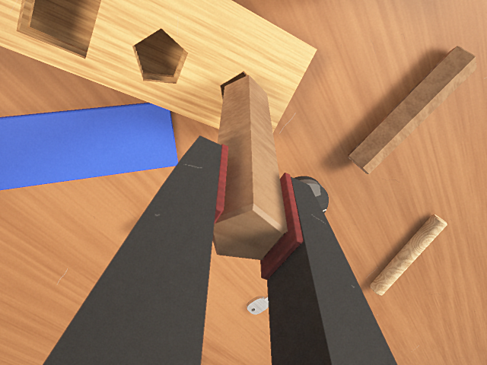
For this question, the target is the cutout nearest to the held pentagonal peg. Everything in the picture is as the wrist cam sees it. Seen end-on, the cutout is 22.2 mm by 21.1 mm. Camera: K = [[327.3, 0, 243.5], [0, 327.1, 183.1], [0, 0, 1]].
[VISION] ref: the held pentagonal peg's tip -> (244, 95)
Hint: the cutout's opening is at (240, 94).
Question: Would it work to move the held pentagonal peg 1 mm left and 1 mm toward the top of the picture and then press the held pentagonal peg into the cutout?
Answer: No. That move goes the wrong way. Swing the held pentagonal peg's back end 14.4 degrees right and 6.2 degrees toward the top of the picture, pivoting on its tip. Move the held pentagonal peg 1 mm left and 1 mm toward the bottom of the picture. Then guide it straight in.

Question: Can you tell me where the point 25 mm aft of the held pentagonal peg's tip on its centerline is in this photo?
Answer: (244, 117)

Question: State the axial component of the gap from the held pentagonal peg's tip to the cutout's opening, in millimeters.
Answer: 7 mm

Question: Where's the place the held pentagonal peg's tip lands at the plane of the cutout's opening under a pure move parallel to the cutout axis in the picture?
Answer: (241, 92)

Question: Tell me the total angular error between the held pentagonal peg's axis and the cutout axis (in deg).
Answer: 15.7 degrees
